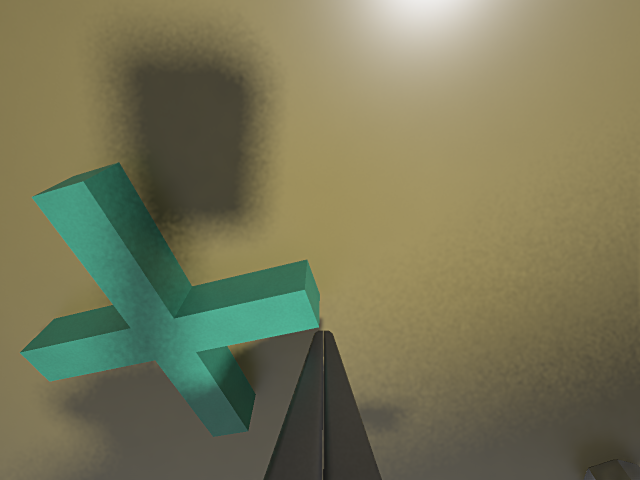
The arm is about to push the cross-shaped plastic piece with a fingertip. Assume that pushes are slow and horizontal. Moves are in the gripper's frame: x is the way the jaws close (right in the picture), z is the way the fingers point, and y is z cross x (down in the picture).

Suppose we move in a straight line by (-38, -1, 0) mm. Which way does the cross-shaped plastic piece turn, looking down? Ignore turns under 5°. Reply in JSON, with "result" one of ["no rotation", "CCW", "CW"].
{"result": "CCW"}

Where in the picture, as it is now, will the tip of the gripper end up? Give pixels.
(221, 330)

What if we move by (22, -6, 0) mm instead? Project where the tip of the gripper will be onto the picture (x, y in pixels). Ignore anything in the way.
(384, 322)

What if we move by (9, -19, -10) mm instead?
(351, 313)

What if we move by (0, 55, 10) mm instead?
(323, 402)
